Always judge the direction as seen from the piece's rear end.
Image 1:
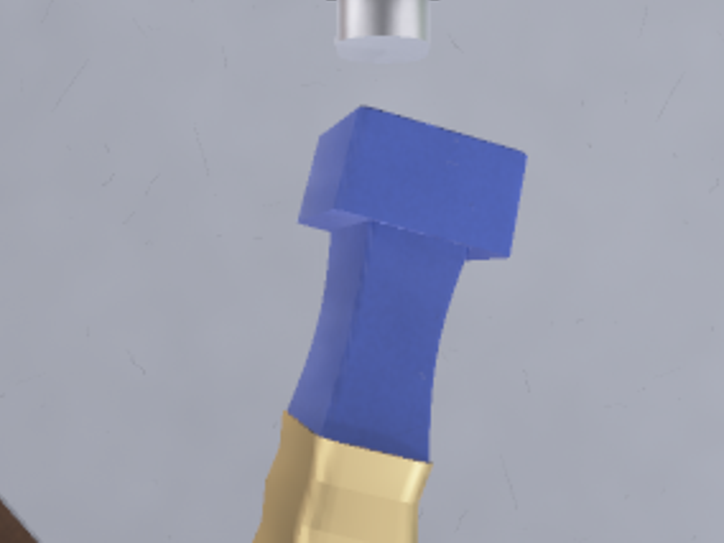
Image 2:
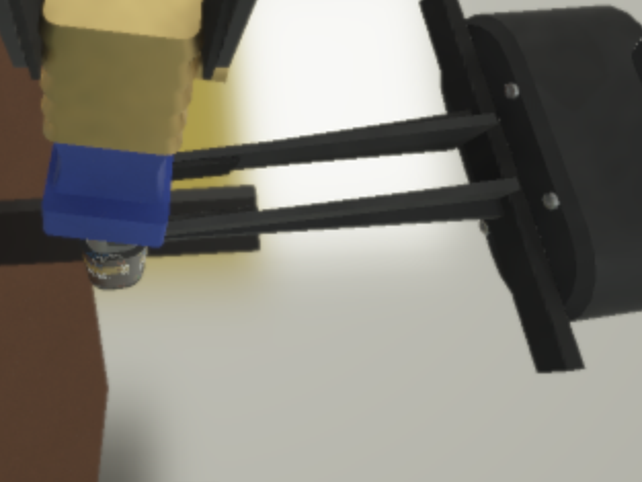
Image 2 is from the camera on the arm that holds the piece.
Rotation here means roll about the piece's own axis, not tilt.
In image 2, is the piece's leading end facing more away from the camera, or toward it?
Away
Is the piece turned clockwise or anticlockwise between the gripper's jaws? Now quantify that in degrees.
Clockwise, 6 deg
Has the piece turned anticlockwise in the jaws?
No
